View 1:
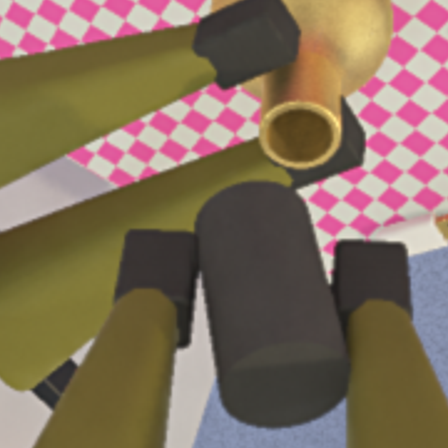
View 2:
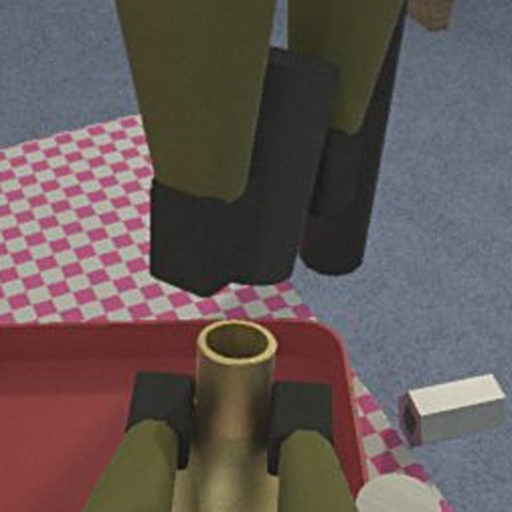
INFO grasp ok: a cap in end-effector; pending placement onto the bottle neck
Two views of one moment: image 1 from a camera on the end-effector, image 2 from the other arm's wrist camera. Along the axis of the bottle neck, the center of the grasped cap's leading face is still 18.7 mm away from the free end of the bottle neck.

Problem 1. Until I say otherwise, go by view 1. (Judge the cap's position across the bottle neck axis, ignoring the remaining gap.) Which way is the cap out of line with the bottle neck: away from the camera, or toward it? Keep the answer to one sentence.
It is out of line away from the camera.
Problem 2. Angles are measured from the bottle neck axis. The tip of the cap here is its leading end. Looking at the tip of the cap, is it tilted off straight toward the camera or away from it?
Toward
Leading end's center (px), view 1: (252, 224)
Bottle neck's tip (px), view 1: (299, 136)
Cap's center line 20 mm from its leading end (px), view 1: (273, 324)
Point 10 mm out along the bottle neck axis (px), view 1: (299, 175)
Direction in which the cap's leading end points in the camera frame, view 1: [-0.15, -0.71, 0.69]
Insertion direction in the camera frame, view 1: [0.03, -0.69, 0.72]
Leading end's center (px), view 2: (235, 261)
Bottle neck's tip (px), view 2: (237, 340)
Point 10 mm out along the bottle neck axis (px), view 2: (241, 288)
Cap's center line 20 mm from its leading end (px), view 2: (262, 130)
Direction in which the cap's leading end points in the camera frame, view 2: [-0.20, 0.83, 0.52]
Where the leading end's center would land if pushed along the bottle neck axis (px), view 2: (227, 365)
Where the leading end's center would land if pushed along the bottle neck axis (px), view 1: (257, 148)
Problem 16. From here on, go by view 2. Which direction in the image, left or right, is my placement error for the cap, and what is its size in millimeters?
Left, 1 mm
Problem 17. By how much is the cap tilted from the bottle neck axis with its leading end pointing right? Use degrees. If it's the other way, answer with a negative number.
-7
